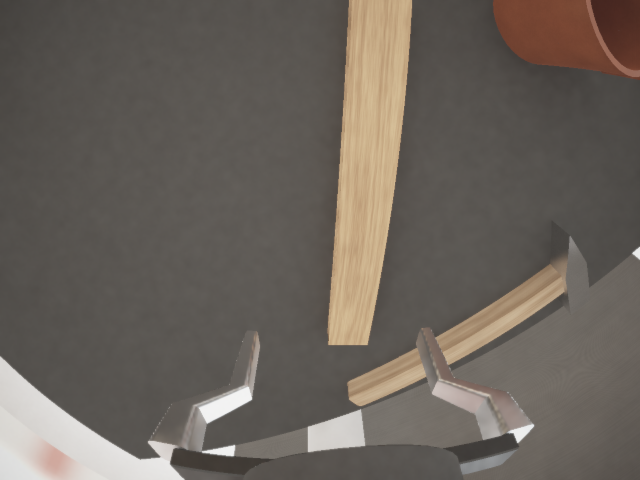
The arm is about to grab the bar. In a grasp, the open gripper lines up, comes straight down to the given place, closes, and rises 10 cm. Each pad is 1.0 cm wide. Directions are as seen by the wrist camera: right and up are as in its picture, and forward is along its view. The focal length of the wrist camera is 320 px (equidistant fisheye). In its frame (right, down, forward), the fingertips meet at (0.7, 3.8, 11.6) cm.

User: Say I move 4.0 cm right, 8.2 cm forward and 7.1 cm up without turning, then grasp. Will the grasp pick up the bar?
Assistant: No.

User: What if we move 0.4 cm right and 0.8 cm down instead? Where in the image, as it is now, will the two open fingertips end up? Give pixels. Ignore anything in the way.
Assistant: (268, 359) and (424, 355)

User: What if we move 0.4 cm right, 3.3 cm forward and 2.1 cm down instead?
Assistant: (281, 360) and (404, 357)

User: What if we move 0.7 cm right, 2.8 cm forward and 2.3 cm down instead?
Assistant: (285, 366) and (411, 362)

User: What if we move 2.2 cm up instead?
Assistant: (257, 282) and (420, 281)

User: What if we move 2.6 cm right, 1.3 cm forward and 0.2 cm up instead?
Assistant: (326, 326) and (463, 319)

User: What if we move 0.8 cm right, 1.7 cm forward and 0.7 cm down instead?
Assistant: (285, 342) and (422, 338)

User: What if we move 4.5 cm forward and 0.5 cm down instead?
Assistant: (275, 322) and (392, 320)

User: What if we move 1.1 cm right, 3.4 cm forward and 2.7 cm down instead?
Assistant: (295, 370) and (415, 366)
